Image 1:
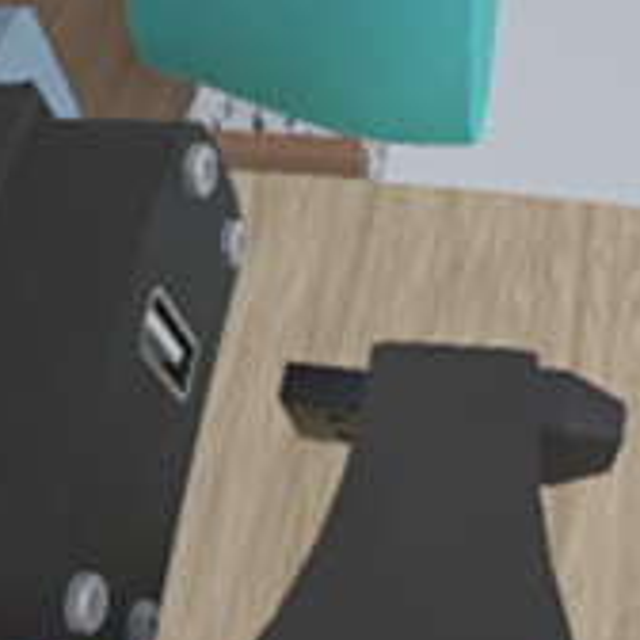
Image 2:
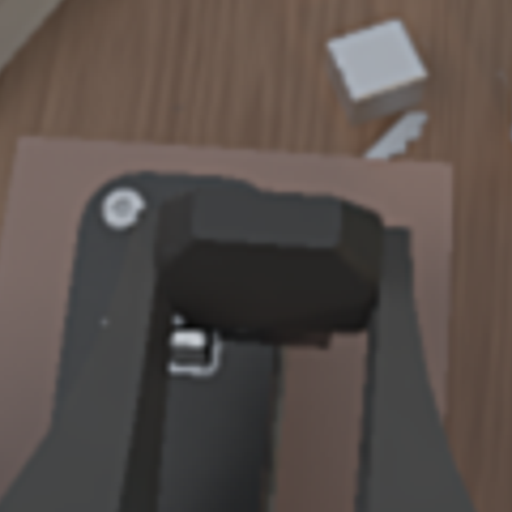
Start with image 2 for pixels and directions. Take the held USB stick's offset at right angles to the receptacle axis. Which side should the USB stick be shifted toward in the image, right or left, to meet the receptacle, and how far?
Left, 13.5 mm

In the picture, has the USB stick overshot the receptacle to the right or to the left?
It has overshot to the right.

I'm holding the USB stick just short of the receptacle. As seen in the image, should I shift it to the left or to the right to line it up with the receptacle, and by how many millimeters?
To the left, 13.5 mm
